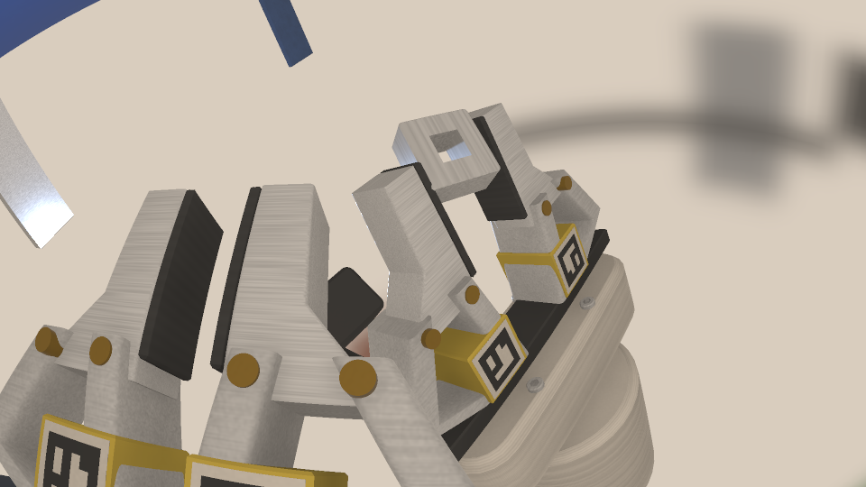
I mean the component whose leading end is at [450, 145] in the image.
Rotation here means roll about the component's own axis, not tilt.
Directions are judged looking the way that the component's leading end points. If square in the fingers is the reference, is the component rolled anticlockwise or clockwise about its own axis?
Anticlockwise
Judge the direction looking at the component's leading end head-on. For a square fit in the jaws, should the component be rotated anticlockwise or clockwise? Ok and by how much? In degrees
22° anticlockwise
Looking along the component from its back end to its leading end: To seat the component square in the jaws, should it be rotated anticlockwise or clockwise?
Clockwise
